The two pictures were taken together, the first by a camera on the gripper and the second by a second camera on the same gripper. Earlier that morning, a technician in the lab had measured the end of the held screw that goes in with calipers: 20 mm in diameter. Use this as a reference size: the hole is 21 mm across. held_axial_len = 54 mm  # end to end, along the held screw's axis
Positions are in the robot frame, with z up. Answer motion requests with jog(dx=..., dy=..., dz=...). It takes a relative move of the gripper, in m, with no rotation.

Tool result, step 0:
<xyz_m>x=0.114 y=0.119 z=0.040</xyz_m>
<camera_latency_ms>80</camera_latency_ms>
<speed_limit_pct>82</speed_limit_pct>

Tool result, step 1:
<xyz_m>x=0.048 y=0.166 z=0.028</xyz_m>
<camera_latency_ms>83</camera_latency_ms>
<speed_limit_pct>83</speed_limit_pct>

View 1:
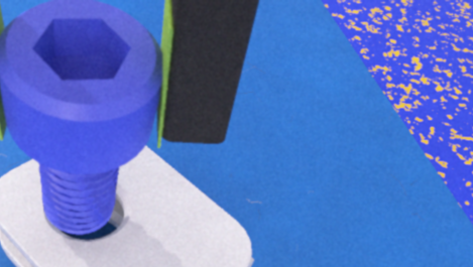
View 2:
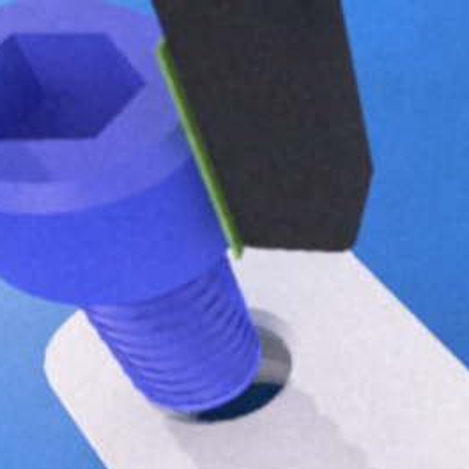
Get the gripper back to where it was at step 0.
jog(dx=0.066, dy=-0.047, dz=0.012)
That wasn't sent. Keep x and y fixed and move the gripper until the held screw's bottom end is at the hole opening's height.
jog(dx=0.000, dy=0.000, dz=-0.003)
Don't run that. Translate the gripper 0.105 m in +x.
jog(dx=0.105, dy=0.000, dz=0.000)
